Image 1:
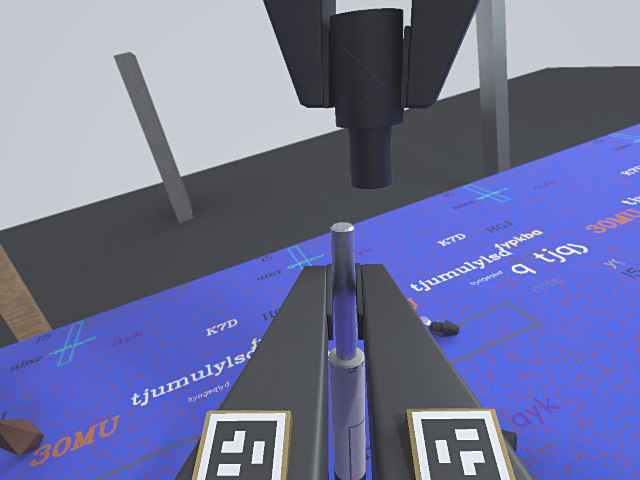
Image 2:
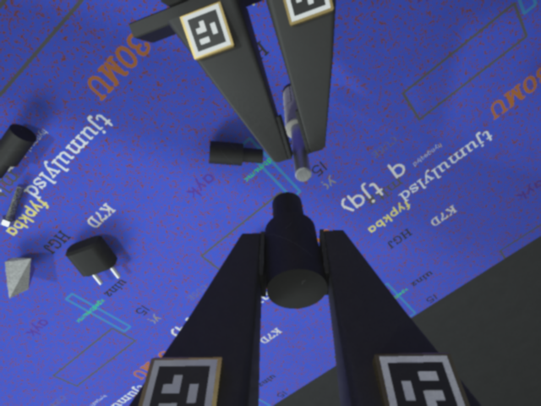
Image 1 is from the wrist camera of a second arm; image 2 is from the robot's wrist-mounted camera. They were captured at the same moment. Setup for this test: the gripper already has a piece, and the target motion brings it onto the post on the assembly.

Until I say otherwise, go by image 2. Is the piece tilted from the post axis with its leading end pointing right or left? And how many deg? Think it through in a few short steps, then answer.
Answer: Leading end at [286, 203]
30 mm back along its center line: [292, 255]
If it were straight, that would be at [289, 254]
The difference has a component of 2.8 px right
At about 2.87 px/mm, that's 2.8 / 2.87 = 1.0 mm
Its tail end leans asin(1.0 / 30) = 2° that way, so its leading end points left
=> left, 2 degrees
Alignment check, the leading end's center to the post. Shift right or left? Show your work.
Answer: Leading end at [286, 203], post at [303, 175]
Gap along the axis ≈ 11.5 mm
Pushed straight on, it lands at [286, 188]
Its miss has a component of 18.5 px left
Scale that way ≈ 2.3 px/mm
Offset = 18.5 / 2.3 = 8.0 mm
=> right
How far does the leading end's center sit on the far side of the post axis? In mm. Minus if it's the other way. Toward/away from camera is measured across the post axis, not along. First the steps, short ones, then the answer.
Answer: Image 2: leading end at [286, 203], post at [303, 175]
Image 1: leading end at [371, 183], post at [342, 225]
Let g be the gap along the axis, d the offset away from image 2's camera, and s the offset to the right in image 2
s ≈ -8.1 mm
In image 2 it looks 10.6 mm out along the axis: 0.52 g + 0.85 d + 0.04 s = 10.6
In image 1 it looks 12.2 mm out along the axis: 0.93 g + 0.36 d + 0.07 s = 12.2
Solving: g = 11.5 mm, d = 5.8 mm
=> 5.8
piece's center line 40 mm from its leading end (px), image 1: [366, 36]
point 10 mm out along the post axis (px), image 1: [341, 194]
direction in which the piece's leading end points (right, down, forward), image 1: [0.08, 0.93, 0.36]
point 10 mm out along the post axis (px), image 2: [305, 188]
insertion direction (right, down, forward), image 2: [0.00, -0.58, 0.81]
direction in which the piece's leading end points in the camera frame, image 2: [-0.03, -0.60, 0.80]
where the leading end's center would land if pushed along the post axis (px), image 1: [371, 220]
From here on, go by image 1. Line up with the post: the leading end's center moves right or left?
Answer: left
